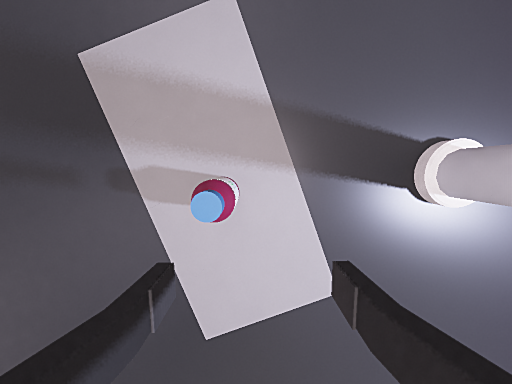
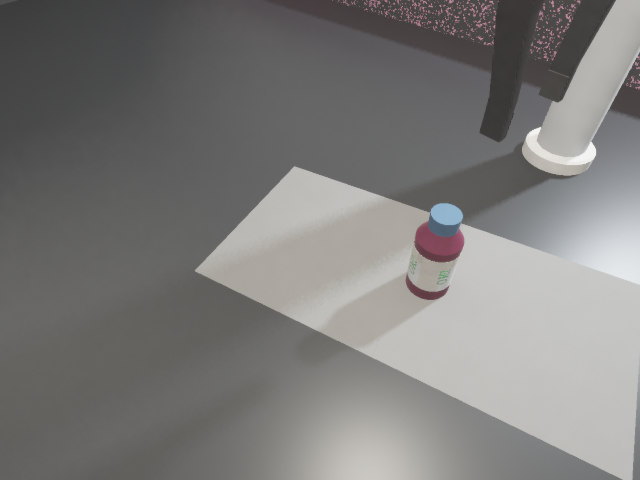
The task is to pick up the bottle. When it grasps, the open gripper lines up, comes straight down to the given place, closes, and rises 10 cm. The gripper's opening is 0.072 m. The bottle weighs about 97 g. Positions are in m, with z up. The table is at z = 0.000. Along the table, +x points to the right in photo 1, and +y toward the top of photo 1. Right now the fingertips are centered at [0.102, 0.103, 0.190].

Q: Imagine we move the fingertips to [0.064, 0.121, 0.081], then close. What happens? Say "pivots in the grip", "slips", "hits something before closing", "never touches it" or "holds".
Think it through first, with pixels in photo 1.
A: Open fingertips: [178, 201] and [251, 200]
Their height above the table: 0.081 m
Way in: clear.
The fingers overlap it by 0.021 m from their tips.
Width at the pads: 0.031 m
Once gripped, the pads press on it about 30° from head-on.
Weight: about 97 g
Center of mass: [217, 197], 0.002 m horizontally from the middle of where it's gripped
The pads can hold that.
Answer: holds

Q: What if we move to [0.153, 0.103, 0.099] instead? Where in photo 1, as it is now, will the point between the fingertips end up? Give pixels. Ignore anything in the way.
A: [309, 223]

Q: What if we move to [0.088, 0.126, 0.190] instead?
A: [221, 230]

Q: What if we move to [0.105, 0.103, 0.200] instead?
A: [261, 291]

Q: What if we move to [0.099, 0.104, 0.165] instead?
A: [248, 253]

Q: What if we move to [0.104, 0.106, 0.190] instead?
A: [258, 272]

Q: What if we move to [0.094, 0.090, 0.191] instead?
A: [235, 305]

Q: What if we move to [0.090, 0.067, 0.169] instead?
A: [233, 316]

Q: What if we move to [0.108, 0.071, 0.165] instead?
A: [263, 305]
